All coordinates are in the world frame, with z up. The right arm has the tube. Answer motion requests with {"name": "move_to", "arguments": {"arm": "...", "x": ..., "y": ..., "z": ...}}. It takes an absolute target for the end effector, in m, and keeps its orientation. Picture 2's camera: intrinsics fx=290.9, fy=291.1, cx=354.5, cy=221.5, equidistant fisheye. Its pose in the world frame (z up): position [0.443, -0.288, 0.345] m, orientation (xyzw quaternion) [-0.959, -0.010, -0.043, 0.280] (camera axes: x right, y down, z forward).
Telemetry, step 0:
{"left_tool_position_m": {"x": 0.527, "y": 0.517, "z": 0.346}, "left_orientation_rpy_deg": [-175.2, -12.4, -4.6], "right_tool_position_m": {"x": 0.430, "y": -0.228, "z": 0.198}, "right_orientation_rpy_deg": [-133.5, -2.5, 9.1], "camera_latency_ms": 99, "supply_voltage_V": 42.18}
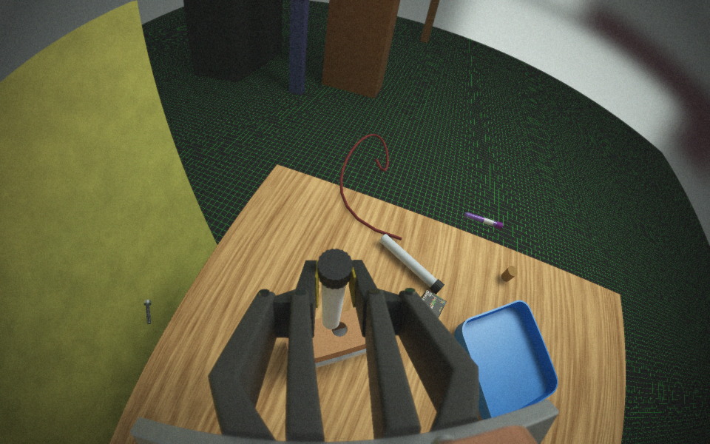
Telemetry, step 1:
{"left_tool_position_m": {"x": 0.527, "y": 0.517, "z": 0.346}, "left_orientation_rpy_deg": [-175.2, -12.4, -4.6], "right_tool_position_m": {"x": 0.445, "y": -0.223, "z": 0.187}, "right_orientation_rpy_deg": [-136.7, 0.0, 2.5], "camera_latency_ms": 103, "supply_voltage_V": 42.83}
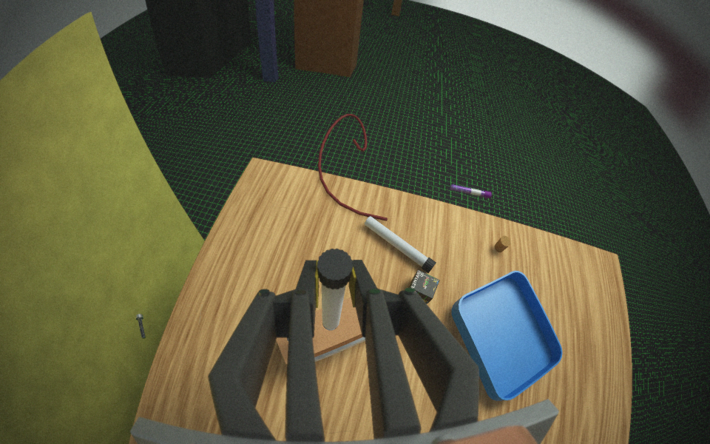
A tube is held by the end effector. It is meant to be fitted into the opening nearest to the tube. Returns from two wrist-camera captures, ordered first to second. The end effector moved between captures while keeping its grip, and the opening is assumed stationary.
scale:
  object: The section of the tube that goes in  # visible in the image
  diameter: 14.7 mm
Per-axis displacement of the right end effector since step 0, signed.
{"x": 0.015, "y": 0.005, "z": -0.011}
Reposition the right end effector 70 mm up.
{"name": "move_to", "arguments": {"arm": "right", "x": 0.445, "y": -0.223, "z": 0.257}}
